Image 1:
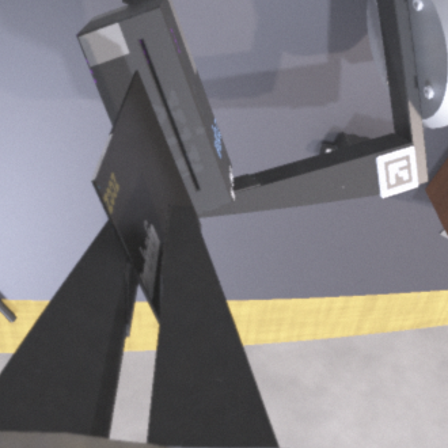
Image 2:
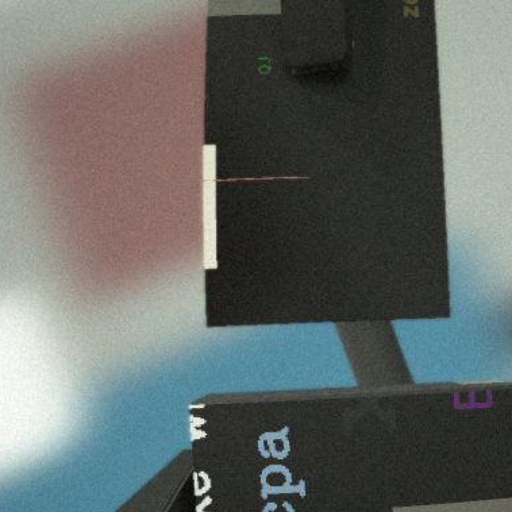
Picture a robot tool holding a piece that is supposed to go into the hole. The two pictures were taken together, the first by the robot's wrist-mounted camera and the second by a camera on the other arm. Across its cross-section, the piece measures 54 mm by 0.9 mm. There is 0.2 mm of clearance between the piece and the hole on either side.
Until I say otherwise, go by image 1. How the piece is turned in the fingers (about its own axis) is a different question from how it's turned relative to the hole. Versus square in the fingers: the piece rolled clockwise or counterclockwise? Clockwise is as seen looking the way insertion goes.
counterclockwise
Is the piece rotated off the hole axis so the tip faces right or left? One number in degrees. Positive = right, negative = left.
0
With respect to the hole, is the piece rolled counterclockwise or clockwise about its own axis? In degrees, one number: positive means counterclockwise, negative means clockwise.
1
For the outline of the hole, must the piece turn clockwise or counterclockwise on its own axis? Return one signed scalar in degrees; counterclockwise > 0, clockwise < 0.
-1
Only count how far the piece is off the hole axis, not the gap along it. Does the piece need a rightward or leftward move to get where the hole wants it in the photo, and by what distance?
Leftward, 1.7 mm
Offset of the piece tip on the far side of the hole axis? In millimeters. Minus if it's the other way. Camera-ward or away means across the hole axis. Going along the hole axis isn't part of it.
5.8
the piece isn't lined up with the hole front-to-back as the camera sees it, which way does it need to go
forward, toward the camera
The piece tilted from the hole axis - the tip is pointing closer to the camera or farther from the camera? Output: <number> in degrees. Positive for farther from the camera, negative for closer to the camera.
0
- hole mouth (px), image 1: (169, 117)
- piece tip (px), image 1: (169, 150)
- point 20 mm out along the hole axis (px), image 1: (166, 137)
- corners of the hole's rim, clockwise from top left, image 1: (139, 43), (143, 41), (198, 186), (195, 187)
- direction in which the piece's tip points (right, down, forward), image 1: [-0.01, -0.29, 0.96]
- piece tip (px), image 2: (329, 322)
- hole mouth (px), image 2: (359, 390)
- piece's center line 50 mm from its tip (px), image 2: (323, 102)
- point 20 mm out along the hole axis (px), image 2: (355, 298)
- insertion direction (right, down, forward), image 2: [0.04, 1.00, 0.02]
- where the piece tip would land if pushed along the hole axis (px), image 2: (332, 391)
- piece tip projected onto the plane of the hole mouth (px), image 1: (172, 134)
